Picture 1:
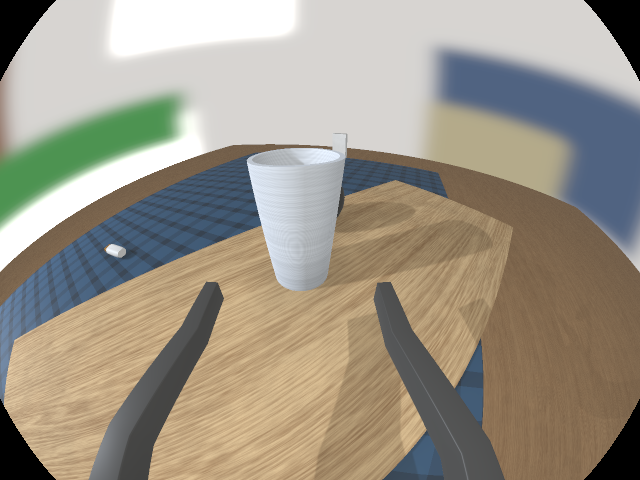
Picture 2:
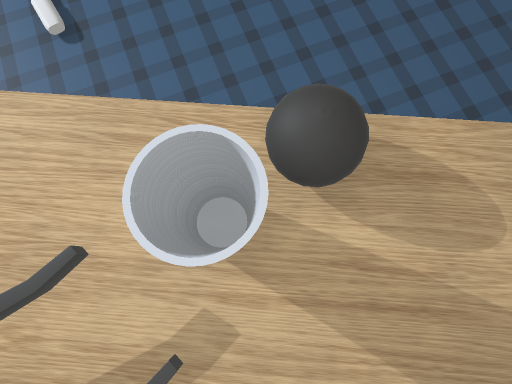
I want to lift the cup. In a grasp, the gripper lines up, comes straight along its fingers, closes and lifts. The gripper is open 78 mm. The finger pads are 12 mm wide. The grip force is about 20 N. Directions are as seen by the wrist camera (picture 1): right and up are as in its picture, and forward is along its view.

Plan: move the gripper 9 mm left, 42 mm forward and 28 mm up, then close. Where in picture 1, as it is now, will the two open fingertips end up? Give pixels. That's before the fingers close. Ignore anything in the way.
(233, 237) and (347, 236)

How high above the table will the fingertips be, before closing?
49 mm

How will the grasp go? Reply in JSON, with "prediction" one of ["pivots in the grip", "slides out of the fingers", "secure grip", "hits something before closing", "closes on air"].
{"prediction": "slides out of the fingers"}

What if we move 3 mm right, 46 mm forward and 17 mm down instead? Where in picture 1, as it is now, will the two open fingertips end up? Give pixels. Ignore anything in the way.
(252, 300) and (362, 300)
